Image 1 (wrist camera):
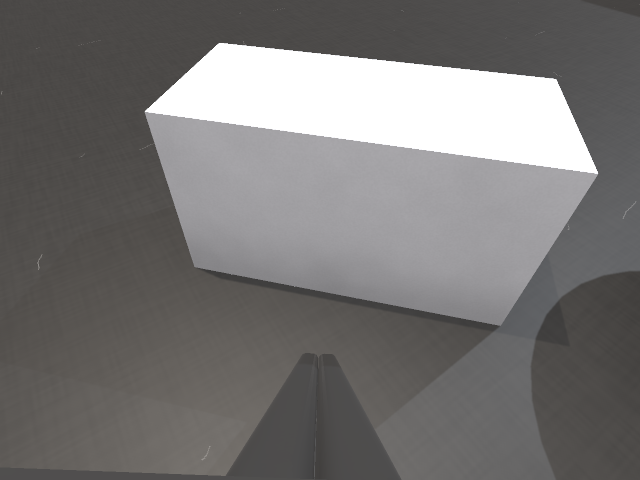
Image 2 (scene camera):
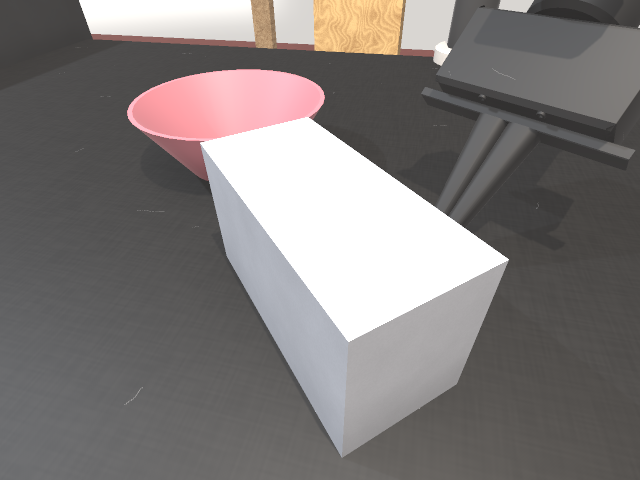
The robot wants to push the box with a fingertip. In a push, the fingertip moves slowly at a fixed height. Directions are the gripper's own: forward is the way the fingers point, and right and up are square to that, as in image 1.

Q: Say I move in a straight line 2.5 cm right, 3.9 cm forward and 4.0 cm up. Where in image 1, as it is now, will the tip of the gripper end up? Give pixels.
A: (374, 256)

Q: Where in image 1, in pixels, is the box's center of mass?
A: (357, 182)

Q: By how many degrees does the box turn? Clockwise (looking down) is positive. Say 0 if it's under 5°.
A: -16
